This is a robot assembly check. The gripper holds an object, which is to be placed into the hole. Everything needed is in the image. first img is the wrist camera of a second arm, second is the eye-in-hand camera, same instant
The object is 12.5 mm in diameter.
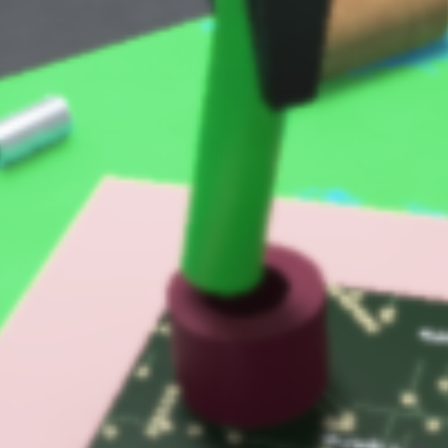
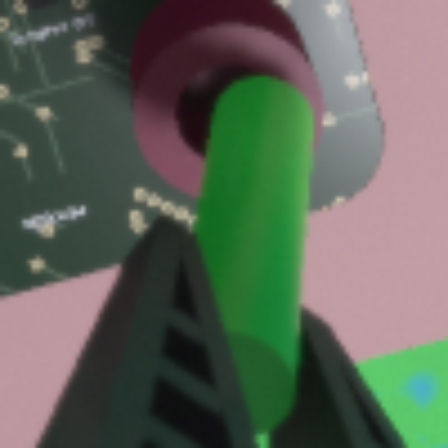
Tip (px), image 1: [220, 266]
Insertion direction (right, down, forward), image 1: [0.06, 0.81, 0.58]
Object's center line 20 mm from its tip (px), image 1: [238, 156]
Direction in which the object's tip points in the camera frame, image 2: [0.16, -0.35, 0.92]
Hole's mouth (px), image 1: [245, 289]
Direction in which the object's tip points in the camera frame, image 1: [-0.14, 0.80, 0.58]
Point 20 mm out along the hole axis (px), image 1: [236, 178]
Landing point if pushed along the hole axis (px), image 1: [221, 282]
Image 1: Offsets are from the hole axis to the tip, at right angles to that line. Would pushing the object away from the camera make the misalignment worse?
Yes
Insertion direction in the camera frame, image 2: [0.00, -0.25, 0.97]
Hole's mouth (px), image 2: [228, 114]
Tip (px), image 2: [263, 121]
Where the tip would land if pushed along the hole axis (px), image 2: [260, 111]
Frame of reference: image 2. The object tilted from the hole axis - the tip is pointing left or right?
Right
